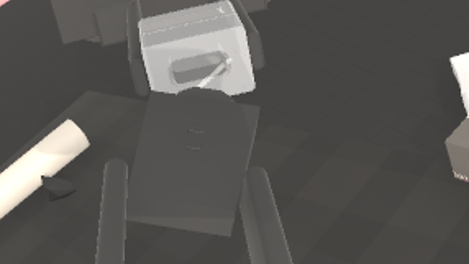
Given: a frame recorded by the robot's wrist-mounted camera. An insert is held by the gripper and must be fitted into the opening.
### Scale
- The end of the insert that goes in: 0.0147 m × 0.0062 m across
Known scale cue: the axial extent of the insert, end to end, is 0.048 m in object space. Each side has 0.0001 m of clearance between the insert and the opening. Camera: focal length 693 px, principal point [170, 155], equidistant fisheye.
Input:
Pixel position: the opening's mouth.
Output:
[199, 69]
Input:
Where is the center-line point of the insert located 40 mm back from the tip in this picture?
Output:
[184, 191]
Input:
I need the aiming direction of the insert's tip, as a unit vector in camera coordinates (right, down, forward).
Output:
[0.16, -0.54, 0.83]
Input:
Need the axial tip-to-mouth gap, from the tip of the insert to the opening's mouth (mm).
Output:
16 mm
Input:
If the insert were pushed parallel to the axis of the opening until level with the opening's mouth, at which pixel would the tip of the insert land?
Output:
[199, 69]
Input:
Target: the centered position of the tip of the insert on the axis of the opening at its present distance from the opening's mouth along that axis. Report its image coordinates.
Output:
[207, 95]
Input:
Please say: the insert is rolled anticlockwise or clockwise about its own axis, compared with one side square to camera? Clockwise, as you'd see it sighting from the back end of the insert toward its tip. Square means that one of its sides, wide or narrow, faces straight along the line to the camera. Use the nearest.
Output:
Anticlockwise
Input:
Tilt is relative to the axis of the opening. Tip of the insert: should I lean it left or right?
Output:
Left.
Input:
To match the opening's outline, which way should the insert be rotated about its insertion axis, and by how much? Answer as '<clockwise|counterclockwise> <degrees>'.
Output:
counterclockwise 17
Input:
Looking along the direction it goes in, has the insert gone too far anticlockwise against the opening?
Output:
No
